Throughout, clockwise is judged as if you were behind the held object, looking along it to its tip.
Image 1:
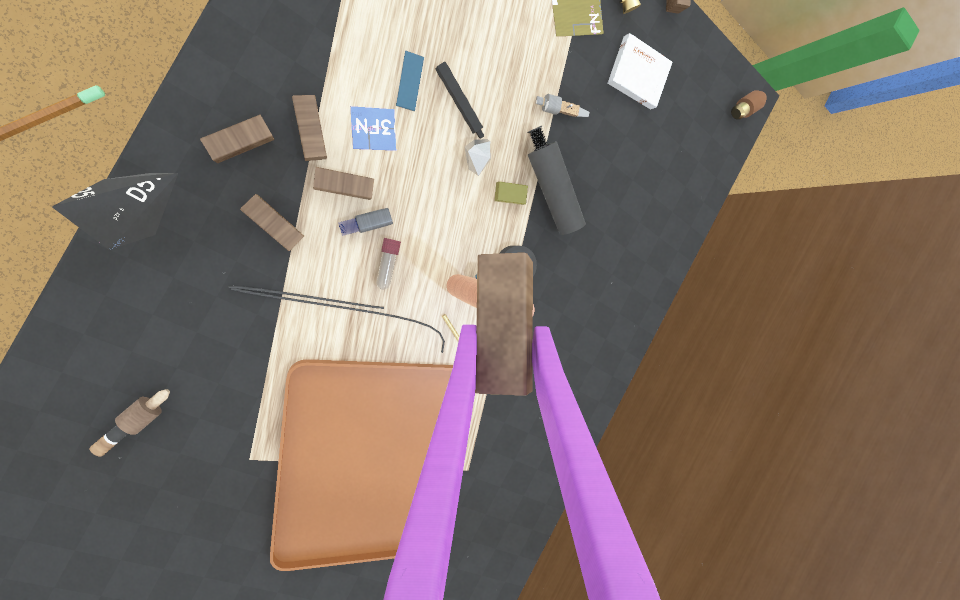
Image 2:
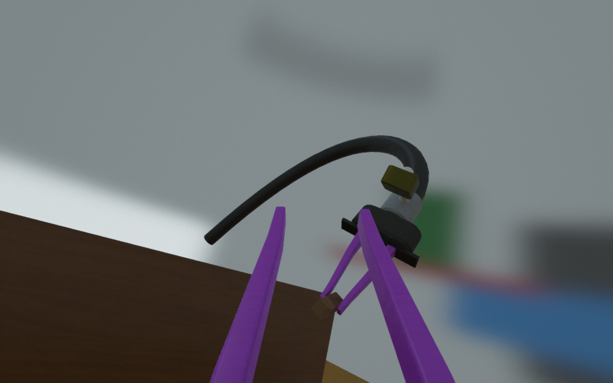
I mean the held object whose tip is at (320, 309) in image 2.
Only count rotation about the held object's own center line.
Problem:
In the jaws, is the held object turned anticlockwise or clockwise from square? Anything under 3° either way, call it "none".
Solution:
anticlockwise
